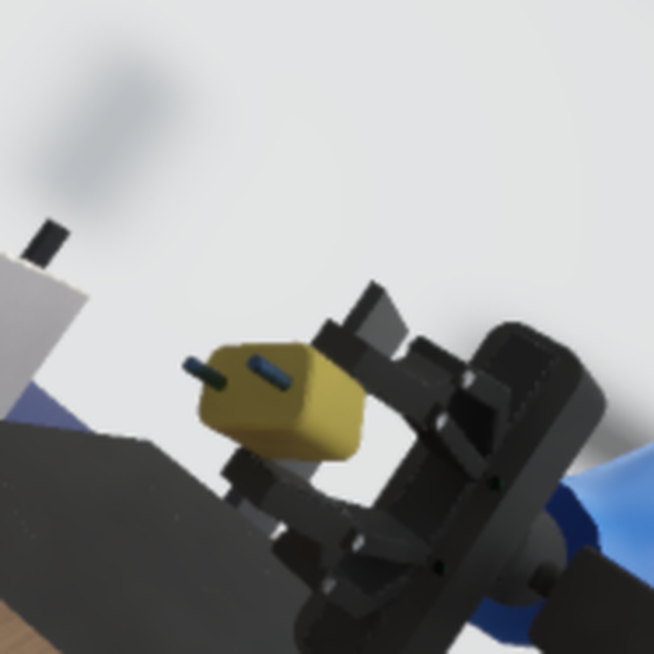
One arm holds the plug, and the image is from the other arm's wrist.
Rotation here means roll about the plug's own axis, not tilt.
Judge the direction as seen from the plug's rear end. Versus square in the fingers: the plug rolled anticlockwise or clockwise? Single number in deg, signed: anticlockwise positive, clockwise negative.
-32
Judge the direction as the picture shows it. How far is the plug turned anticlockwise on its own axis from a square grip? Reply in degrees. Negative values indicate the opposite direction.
32
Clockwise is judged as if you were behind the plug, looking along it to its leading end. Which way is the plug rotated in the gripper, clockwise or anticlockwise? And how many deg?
clockwise, 32°
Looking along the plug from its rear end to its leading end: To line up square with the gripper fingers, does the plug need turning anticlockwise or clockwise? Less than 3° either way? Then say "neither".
anticlockwise
